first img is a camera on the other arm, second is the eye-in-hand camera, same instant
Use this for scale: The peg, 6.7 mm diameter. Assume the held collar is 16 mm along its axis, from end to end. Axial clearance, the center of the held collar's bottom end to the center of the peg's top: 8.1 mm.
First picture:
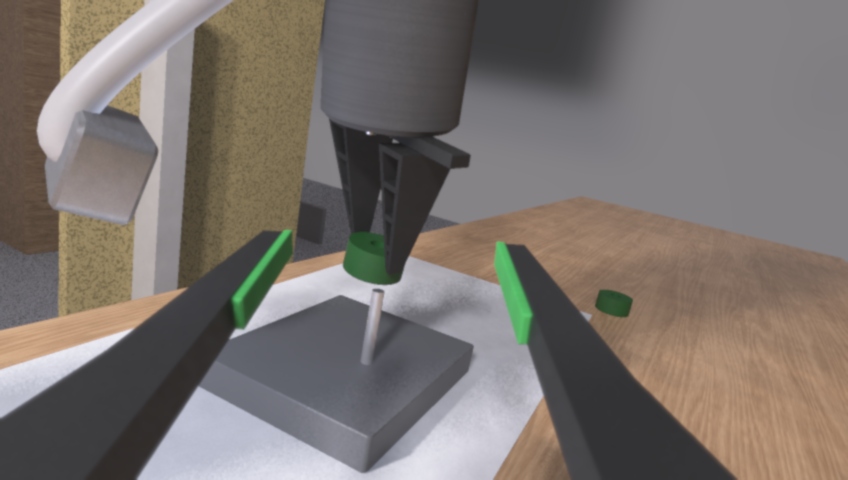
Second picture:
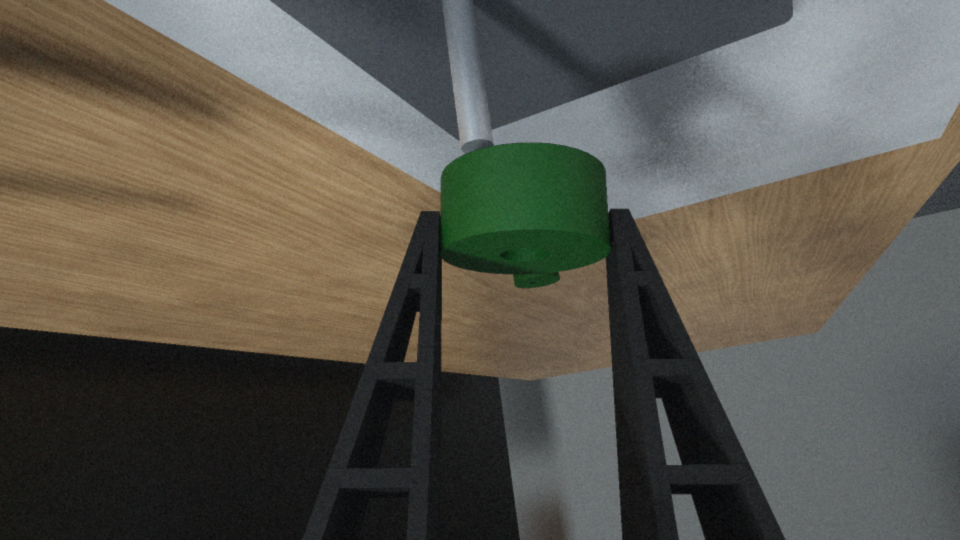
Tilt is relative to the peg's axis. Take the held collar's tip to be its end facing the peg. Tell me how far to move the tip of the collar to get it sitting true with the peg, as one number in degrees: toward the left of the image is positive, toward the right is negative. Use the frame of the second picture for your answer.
7°
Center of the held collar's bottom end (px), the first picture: (372, 271)
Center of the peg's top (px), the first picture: (378, 290)
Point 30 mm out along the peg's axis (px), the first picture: (387, 236)
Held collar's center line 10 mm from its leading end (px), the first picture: (376, 254)
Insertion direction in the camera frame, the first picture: [-0.18, 0.95, 0.24]
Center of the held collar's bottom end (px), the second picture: (522, 177)
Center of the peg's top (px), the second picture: (477, 147)
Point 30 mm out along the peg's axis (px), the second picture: (497, 289)
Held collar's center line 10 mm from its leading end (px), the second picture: (524, 225)
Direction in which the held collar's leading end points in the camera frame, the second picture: [-0.01, -0.97, 0.24]
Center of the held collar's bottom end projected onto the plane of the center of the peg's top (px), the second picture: (517, 141)
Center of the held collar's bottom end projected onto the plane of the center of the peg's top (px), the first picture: (369, 285)
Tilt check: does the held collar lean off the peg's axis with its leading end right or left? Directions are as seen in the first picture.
Left
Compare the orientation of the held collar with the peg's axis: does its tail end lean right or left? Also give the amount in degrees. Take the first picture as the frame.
5 deg right
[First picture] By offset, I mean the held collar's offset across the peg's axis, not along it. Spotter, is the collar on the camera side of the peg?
No
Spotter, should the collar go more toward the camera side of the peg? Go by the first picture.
Yes
